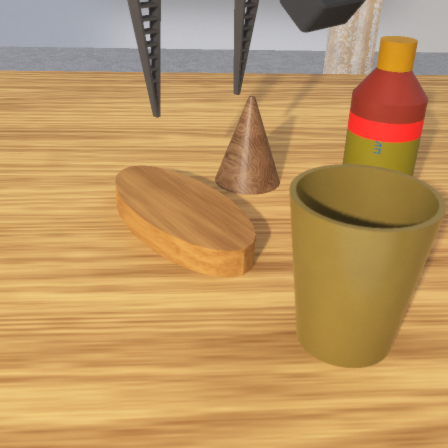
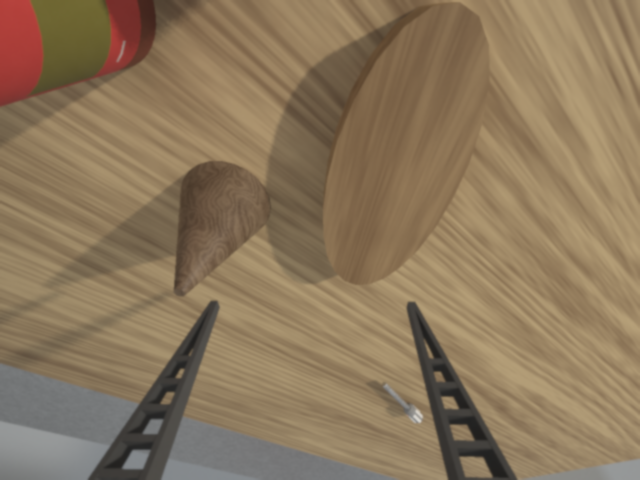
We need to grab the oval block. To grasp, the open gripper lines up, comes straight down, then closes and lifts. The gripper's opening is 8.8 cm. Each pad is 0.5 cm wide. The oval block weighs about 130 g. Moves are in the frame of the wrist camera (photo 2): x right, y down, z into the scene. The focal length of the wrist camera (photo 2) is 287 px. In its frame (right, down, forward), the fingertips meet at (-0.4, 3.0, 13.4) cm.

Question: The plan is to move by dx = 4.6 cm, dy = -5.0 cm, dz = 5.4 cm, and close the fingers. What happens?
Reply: It's held firmly, and lifts cleanly.
